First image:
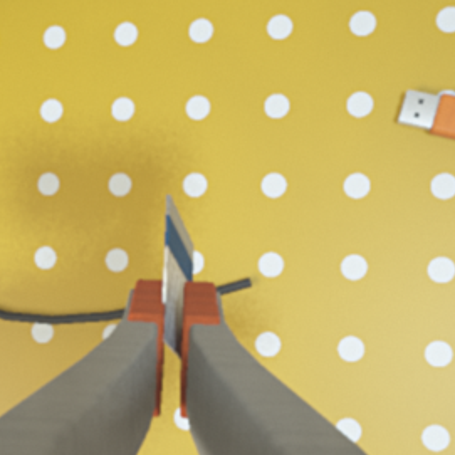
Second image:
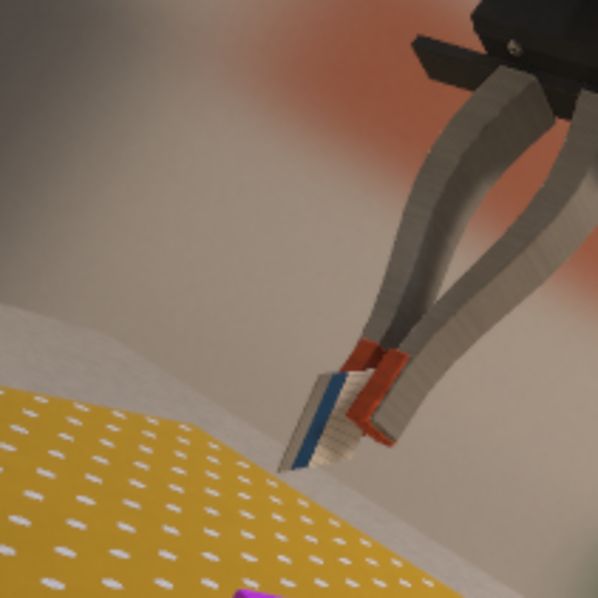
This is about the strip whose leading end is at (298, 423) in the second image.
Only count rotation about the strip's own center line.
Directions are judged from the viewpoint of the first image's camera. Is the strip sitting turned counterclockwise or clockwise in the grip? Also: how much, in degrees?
11 degrees counterclockwise
